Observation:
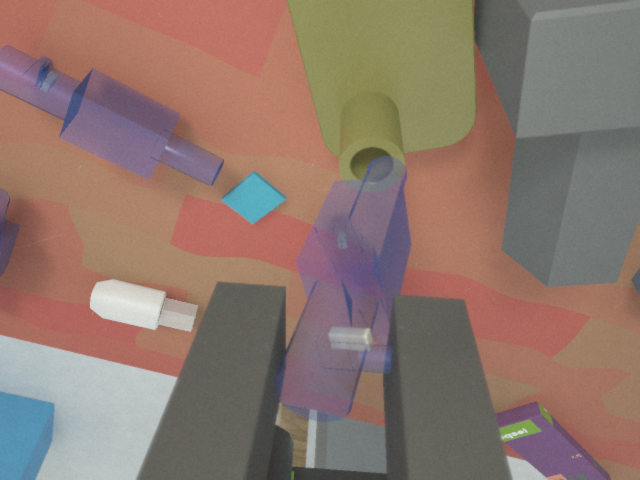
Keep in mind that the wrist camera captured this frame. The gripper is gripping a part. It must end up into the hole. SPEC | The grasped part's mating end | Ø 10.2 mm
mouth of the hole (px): [371, 166]
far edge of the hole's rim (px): [373, 183]
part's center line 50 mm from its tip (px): [341, 309]
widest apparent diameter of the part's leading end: 38 px
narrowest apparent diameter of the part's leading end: 32 px
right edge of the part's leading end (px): [406, 173]
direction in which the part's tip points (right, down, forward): [0.27, -0.60, 0.75]
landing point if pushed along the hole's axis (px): [386, 160]
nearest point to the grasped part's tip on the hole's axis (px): [372, 178]
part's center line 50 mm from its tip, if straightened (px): [400, 330]
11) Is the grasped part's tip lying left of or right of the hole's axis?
right
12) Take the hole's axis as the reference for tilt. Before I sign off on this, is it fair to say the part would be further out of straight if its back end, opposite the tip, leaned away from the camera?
No
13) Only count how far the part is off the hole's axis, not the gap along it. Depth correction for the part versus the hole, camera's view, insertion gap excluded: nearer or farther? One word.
farther
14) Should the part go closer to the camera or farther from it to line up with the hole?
Farther
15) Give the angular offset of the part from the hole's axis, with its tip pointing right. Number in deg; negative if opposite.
+12
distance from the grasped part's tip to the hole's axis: 4.2 mm
